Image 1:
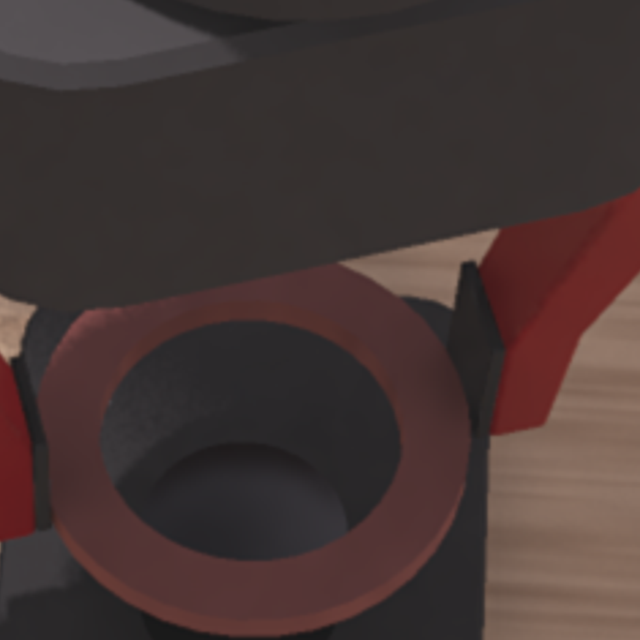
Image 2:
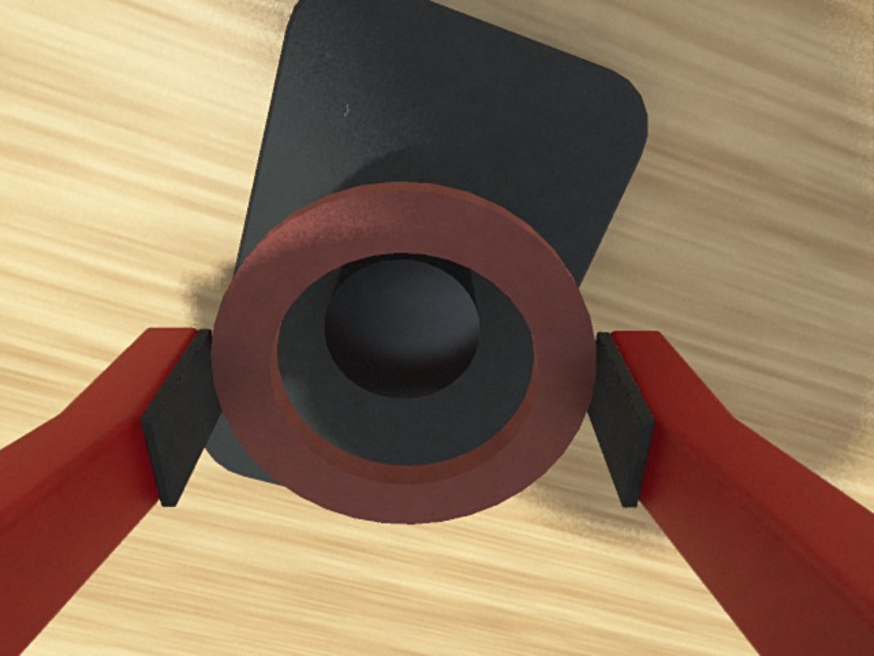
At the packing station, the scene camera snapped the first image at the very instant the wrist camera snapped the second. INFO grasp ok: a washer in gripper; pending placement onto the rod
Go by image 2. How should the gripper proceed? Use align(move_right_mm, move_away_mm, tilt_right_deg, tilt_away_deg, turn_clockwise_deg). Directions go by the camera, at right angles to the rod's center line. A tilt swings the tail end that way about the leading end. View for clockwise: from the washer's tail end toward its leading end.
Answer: align(-0.9, 2.9, 0, 0, 0)
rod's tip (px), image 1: (243, 531)
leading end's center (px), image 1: (249, 446)
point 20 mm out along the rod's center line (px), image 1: (247, 447)
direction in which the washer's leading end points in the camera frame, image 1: [0.06, 0.48, 0.88]
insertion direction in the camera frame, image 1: [0.06, 0.48, 0.88]
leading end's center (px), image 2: (406, 363)
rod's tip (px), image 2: (402, 332)
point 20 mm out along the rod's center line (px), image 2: (396, 400)
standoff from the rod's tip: 15.0 mm
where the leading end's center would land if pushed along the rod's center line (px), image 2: (409, 316)
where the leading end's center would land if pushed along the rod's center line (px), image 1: (245, 509)
